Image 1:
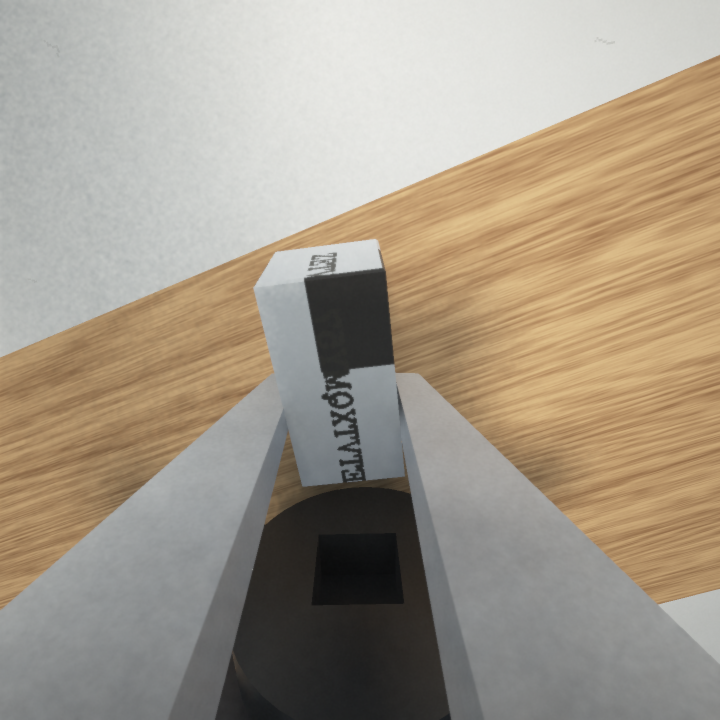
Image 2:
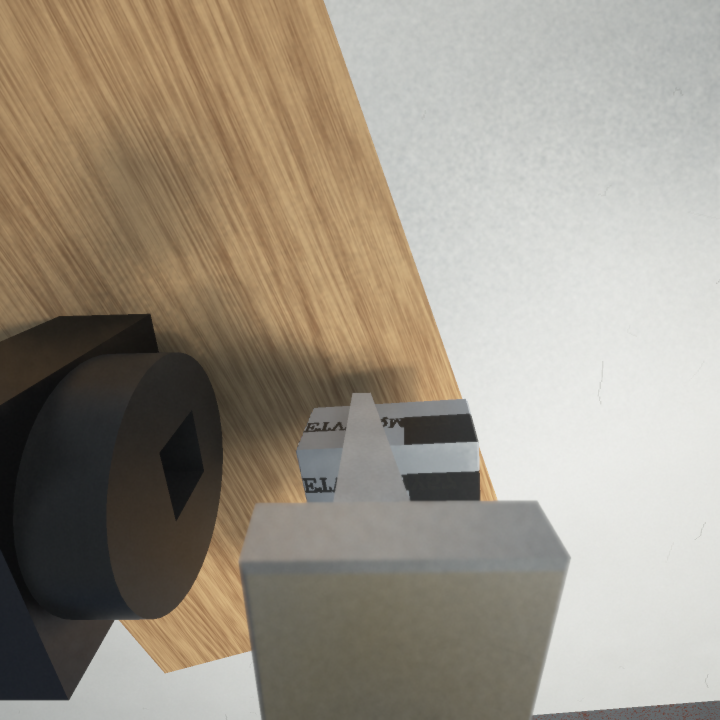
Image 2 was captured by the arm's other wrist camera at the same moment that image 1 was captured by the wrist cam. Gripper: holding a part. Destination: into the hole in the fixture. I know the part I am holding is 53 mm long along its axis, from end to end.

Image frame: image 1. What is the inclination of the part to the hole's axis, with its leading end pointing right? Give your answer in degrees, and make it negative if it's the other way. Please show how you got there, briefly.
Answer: Leading end at (353, 449)
50 mm back along its center line: (324, 272)
If it were straight, that would be at (347, 265)
The difference has a component of 22.6 px left
At about 4.47 px/mm, that's 22.6 / 4.47 = 5.1 mm
Its tail end leans asin(5.1 / 50) = 6° that way, so its leading end points right
Answer: 6

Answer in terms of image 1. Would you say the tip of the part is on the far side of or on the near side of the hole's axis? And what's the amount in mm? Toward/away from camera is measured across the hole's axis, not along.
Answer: 0.2 mm to the far side

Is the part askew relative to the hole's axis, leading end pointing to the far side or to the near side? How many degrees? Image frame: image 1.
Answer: 6° to the far side
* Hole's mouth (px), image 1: (357, 565)
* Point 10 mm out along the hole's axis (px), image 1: (356, 541)
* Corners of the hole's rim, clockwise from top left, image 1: (318, 534), (395, 533), (404, 603), (311, 605)
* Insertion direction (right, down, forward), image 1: [0.03, 0.92, 0.38]
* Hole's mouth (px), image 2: (184, 463)
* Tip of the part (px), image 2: (311, 460)
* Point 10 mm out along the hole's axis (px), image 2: (213, 462)
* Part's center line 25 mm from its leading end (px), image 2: (385, 457)
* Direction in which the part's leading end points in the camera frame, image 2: [-0.98, 0.08, 0.16]
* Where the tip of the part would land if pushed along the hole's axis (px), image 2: (184, 462)
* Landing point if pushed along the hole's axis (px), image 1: (356, 565)
